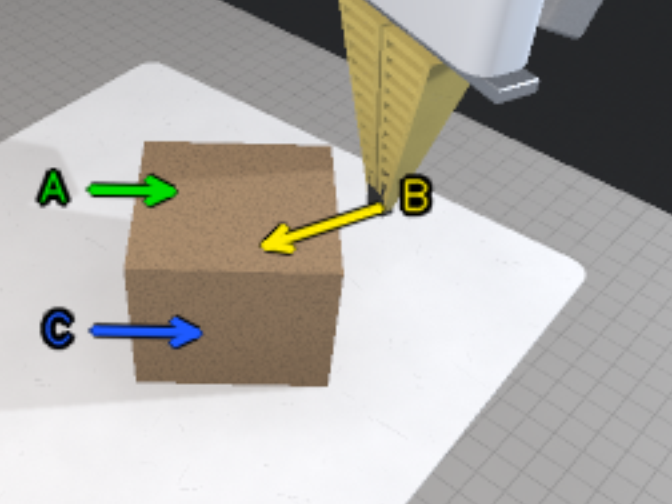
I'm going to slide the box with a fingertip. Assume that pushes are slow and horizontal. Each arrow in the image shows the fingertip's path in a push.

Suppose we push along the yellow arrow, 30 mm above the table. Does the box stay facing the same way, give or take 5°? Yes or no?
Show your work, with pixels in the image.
The push goes from [379, 208] to [266, 245].
In the image, it goes mostly left.
The center of mass is at [235, 262]. Projected to the push's height, it's at [235, 270].
The push's line passes above the center of mass.
Pushing left, above the center of mass, turns it counterclockwise.
Answer: No
